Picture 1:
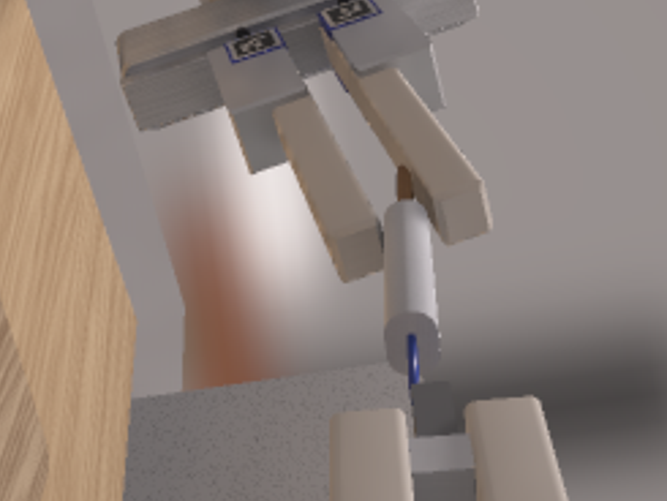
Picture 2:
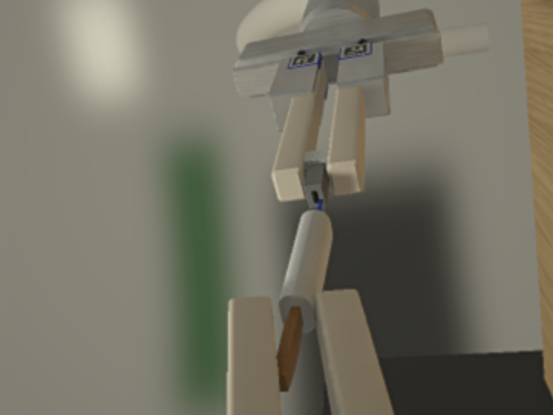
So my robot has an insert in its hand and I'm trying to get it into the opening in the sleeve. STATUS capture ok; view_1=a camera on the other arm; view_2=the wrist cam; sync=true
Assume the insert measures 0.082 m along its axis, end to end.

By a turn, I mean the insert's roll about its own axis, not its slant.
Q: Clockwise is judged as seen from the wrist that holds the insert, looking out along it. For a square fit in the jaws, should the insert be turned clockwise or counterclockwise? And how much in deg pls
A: 7° clockwise

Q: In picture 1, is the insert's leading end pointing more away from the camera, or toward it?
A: toward
